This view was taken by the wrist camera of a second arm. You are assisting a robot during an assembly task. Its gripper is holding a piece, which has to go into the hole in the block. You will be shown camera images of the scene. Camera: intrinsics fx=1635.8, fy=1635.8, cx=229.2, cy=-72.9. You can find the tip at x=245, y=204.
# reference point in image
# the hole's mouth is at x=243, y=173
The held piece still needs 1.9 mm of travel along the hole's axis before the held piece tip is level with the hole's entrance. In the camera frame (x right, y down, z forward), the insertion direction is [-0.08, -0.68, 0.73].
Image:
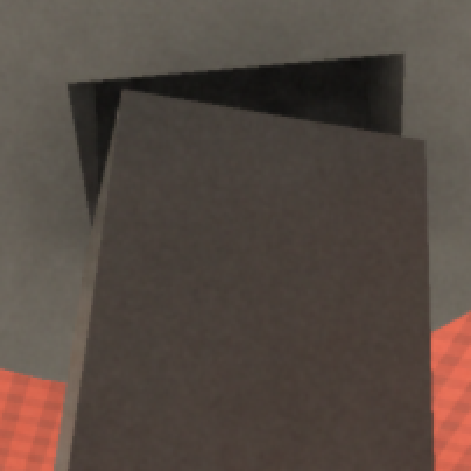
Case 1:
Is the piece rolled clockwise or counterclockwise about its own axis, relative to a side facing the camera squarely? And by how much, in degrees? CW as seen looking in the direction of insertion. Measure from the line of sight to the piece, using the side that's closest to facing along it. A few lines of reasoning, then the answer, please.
Across its tip, its midline runs from x=102, y=180 to x=387, y=227
Square to the camera, that would run from x=101, y=193 to x=391, y=214
So it's rolled about 9° clockwise
So: Clockwise, 9°

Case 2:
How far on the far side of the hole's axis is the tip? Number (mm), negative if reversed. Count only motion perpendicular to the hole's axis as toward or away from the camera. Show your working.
Tip at x=245, y=204, hole at x=243, y=173
Gap along the axis ≈ 1.9 mm
Pushed straight in, it lands at x=243, y=181
Its miss has a component of 7.4 px away from the camera
Scale that way ≈ 9.56 px/mm
Offset = 7.4 / 9.56 = 0.8 mm
So: 0.8

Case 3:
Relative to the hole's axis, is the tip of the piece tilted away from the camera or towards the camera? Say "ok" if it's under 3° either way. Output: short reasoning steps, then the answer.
If it were straight, the piece would be seen about 53° from end-on
It's seen about 54° from end-on
Its tail end leans 54 - 53 = 1° away from the camera, so its tip points towards the camera
So: ok

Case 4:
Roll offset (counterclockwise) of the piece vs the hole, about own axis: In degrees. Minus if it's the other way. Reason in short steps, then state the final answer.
Across its tip, its midline runs from x=102, y=180 to x=387, y=227
Matched to the hole, that would run from x=101, y=200 to x=391, y=207
So it's rolled about 13° clockwise
So: -13
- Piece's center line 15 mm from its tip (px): x=231, y=416
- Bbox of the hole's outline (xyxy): [66, 52, 405, 280]
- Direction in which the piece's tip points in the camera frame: [0.06, -0.70, 0.71]
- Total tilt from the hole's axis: 8°
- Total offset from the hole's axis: 0.8 mm
